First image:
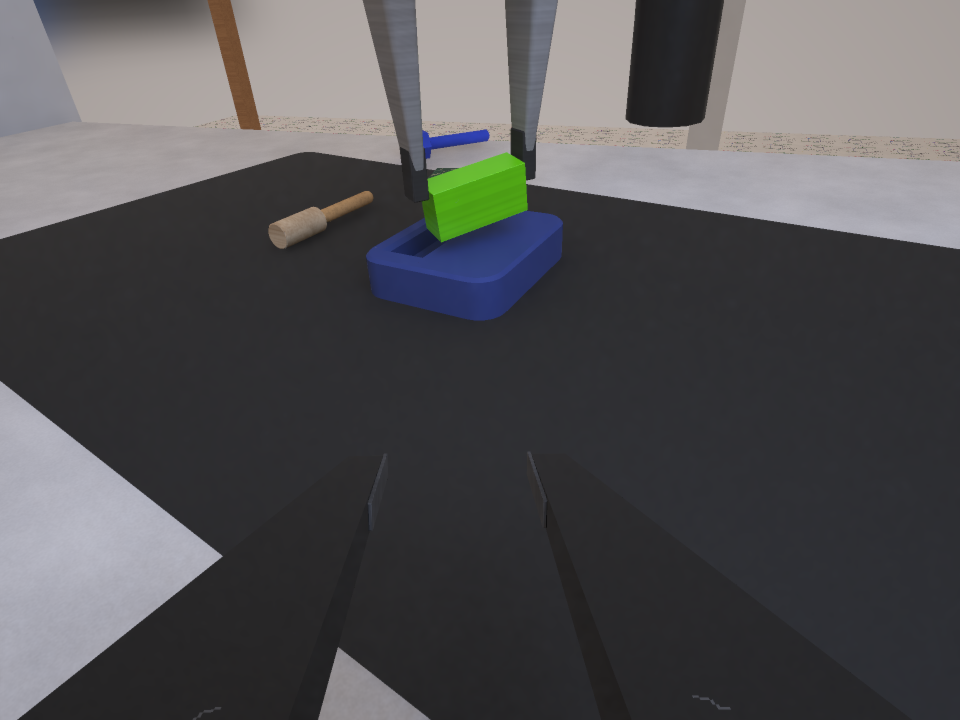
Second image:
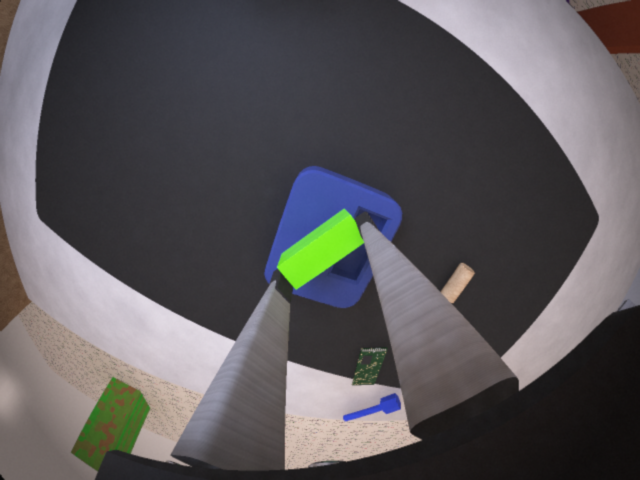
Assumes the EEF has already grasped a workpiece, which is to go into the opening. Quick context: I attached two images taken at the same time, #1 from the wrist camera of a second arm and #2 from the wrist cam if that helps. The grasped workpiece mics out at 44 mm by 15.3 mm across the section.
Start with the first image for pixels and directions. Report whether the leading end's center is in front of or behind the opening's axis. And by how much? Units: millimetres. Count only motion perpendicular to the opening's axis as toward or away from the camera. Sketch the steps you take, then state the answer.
The first image: leading end at [477, 219], opening at [432, 234]
The second image: leading end at [320, 241], opening at [358, 248]
Let g be the gap along the axis, d the offset away from the first image's camera, and s the offset to the right in the first image
s ≈ 21.4 mm
In the first image it looks 5.1 mm out along the axis: 0.94 g + 0.35 d - 0.01 s = 5.1
In the second image it looks -9.8 mm out along the axis: 0.46 g + 0.88 d - 0.1 s = -9.8
Solving: g = 11.0 mm, d = -14.5 mm
Final answer: 14.5 mm in front

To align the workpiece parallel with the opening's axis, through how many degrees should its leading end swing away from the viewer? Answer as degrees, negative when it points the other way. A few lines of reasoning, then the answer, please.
If it were straight, the workpiece would be seen about 71° from end-on
It's seen about 61° from end-on
Its back end leans 71 - 61 = 10° toward the viewer, so its leading end points away from the viewer
Final answer: -10

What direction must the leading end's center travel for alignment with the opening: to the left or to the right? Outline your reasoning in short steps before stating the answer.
Leading end at [477, 219], opening at [432, 234]
Gap along the axis ≈ 11.3 mm
Pushed straight in, it lands at [478, 242]
Its miss has a component of 45.1 px to the right
Scale that way ≈ 2.1 px/mm
Offset = 45.1 / 2.1 = 21.5 mm
Final answer: left

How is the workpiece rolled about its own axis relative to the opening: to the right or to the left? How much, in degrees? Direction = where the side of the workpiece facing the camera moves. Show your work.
Across its leading end, its midline runs from [433, 235] to [518, 204]
Matched to the opening, that would run from [453, 244] to [499, 197]
So it's rolled about 33° to the left
Final answer: 33° left

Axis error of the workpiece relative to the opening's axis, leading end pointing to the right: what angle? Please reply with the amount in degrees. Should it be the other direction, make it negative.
5

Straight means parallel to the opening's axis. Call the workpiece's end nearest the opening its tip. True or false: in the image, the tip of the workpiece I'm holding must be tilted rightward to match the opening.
False
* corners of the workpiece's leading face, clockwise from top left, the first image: [426, 228], [510, 198], [527, 210], [441, 242]
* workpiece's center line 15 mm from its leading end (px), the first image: [473, 188]
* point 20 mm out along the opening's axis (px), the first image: [428, 193]
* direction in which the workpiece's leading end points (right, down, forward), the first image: [0.12, 0.73, 0.67]
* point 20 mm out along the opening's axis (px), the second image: [363, 264]
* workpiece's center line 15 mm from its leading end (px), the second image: [321, 249]
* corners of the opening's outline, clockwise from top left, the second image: [360, 209], [388, 220], [356, 282], [330, 274]
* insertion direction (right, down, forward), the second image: [0.00, -0.41, 0.91]
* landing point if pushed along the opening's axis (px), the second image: [320, 234]

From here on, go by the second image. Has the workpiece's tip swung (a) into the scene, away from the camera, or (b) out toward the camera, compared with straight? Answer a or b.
a

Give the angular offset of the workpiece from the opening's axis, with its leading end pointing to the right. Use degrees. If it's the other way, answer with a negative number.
-4

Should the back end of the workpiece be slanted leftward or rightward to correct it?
It should be slanted leftward.
